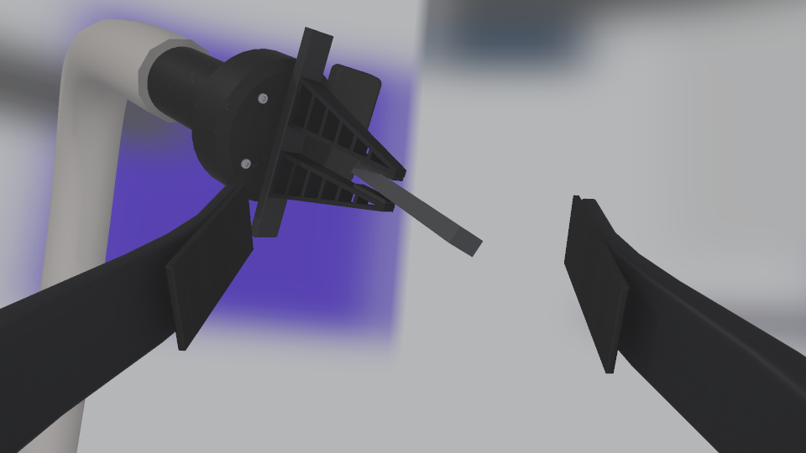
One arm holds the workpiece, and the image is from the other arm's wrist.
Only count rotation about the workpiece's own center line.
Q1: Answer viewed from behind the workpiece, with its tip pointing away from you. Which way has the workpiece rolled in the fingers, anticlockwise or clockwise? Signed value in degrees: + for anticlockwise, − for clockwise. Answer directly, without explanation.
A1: 18

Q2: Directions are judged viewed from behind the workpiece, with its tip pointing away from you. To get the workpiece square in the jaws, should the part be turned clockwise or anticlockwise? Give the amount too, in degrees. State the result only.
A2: 18 degrees clockwise

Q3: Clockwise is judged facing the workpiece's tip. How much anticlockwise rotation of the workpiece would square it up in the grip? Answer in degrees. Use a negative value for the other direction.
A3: 18

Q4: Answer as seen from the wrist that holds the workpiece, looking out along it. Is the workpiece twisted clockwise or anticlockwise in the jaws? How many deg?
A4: 18 degrees anticlockwise
